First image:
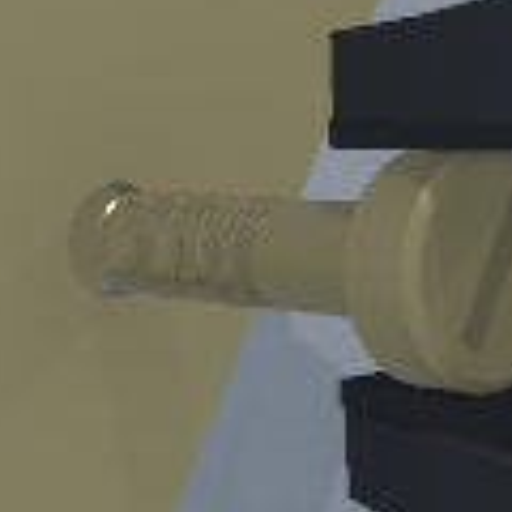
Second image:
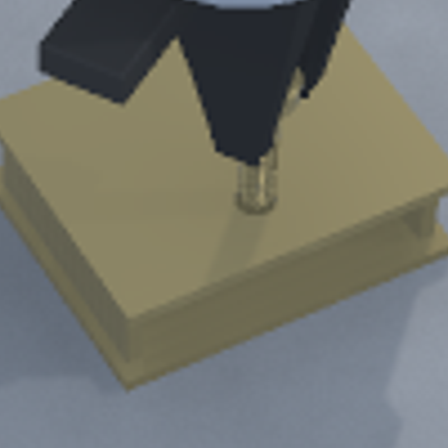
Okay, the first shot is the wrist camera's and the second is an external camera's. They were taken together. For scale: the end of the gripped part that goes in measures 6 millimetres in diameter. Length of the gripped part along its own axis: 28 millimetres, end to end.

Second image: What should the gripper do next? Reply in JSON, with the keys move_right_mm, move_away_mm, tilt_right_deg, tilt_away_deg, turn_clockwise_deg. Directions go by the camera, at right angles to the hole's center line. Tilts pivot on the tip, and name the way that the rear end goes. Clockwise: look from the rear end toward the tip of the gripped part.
{"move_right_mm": 0.0, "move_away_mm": 0.1, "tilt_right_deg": 0, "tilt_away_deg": 0, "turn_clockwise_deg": 0}
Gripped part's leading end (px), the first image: (131, 242)
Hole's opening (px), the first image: (115, 239)
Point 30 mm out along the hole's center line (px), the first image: (510, 273)
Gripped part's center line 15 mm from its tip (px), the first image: (308, 255)
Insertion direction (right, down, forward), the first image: [-0.62, 0.03, 0.78]
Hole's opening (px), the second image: (255, 199)
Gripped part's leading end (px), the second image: (256, 194)
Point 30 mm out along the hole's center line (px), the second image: (265, 71)
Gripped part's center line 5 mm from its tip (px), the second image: (258, 173)
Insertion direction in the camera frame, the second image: [-0.05, 0.52, 0.85]
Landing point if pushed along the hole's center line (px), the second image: (255, 200)
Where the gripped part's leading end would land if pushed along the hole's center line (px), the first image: (116, 240)
